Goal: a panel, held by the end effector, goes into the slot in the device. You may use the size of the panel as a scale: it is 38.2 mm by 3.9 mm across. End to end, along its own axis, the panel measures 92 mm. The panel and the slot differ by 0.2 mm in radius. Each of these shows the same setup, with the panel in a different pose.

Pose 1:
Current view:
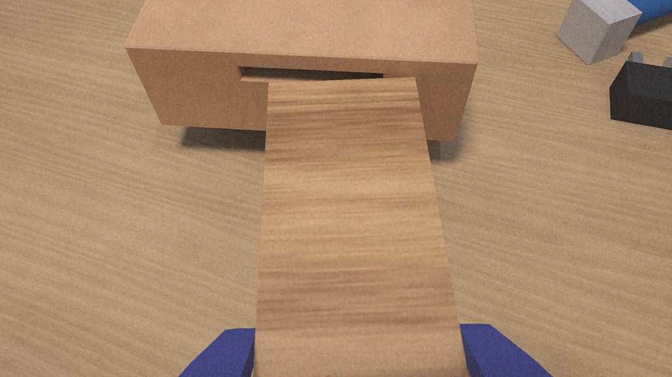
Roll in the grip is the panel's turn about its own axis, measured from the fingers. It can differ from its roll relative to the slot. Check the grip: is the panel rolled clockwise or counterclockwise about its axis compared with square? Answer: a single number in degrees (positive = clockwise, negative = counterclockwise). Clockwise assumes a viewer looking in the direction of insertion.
0

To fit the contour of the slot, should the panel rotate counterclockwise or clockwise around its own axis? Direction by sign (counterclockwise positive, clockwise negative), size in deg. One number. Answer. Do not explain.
0
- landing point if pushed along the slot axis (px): (342, 78)
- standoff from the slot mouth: 2 mm

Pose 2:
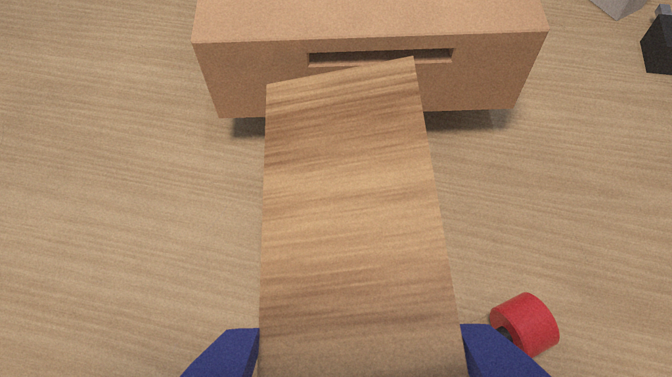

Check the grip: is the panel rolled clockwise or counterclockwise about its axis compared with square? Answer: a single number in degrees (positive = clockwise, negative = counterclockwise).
-12

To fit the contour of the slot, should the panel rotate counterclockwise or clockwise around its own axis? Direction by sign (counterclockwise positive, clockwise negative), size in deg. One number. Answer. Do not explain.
-12
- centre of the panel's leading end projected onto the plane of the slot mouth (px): (338, 54)
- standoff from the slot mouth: 7 mm

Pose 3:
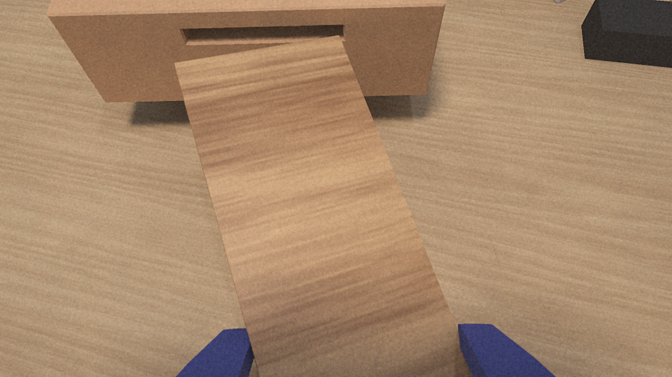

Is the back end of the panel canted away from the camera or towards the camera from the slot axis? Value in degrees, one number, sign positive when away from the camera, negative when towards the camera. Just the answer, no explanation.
8

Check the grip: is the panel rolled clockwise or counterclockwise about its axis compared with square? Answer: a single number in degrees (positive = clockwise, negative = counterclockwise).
12

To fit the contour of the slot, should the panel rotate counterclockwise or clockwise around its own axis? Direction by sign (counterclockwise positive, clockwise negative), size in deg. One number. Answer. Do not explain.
10
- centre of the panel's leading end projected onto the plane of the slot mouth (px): (262, 27)
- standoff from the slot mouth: 8 mm

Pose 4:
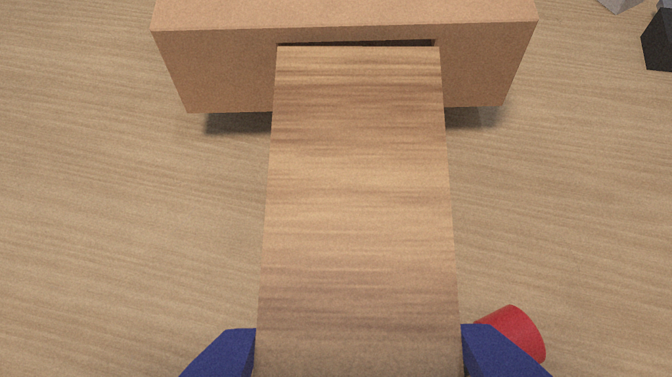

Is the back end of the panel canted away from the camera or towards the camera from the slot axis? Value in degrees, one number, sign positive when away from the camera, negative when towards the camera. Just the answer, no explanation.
8

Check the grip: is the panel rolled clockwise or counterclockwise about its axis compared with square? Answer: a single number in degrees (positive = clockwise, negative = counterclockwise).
0

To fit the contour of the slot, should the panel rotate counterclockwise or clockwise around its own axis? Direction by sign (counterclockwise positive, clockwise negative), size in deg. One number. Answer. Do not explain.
0
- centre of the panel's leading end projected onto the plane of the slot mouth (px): (357, 41)
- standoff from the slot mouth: 3 mm

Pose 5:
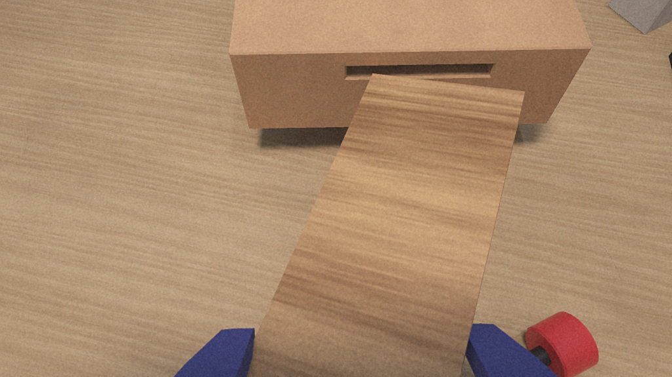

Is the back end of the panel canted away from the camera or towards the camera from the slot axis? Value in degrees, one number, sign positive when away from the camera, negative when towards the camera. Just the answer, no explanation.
-6

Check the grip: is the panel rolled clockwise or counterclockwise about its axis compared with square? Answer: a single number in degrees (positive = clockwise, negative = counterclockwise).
-10

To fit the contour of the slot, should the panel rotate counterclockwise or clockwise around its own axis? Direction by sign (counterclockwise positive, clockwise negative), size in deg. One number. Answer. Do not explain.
-11
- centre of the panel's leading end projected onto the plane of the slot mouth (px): (441, 65)
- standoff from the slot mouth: 7 mm

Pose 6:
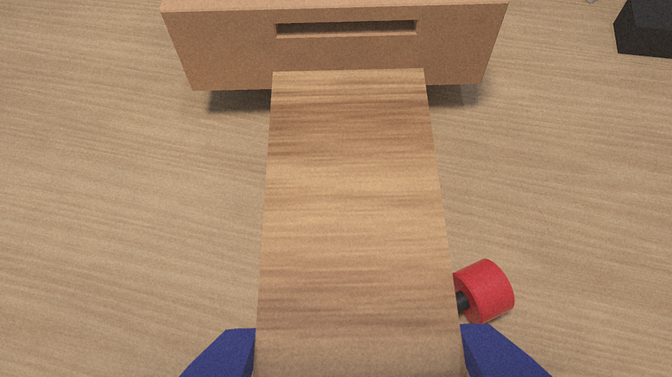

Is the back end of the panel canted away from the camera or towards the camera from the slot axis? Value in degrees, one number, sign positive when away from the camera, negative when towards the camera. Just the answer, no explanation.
0

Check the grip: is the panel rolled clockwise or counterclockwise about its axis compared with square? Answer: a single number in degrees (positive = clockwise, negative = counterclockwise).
0

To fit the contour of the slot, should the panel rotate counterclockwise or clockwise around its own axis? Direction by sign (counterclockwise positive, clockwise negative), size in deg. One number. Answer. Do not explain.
0
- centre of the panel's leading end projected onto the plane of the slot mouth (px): (346, 29)
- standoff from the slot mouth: 17 mm

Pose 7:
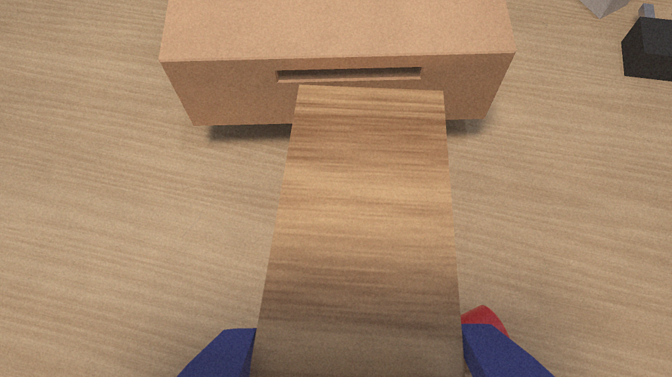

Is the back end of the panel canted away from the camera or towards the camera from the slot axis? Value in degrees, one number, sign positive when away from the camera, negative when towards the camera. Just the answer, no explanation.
-11

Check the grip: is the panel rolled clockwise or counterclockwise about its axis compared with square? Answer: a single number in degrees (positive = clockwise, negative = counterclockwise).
0

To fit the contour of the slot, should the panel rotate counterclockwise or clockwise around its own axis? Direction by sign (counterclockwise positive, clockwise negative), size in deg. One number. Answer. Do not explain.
0
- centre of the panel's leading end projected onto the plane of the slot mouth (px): (369, 78)
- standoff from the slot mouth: 5 mm

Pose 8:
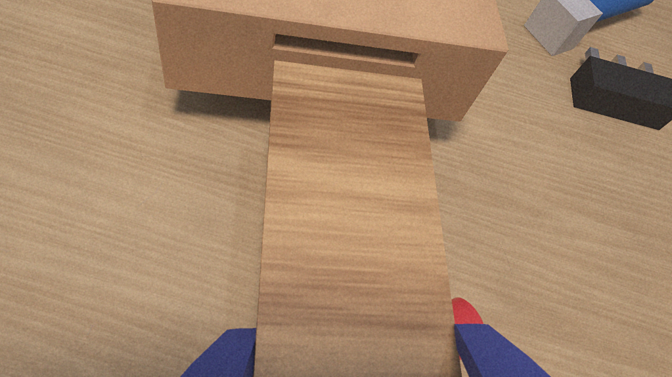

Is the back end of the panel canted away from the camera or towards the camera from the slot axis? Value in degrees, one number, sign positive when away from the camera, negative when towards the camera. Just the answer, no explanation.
0

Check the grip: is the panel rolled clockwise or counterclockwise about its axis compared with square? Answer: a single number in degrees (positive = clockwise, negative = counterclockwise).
12

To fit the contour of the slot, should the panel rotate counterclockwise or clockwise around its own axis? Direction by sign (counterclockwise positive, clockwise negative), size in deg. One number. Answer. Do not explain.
0
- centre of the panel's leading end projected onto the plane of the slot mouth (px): (347, 51)
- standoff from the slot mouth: 8 mm
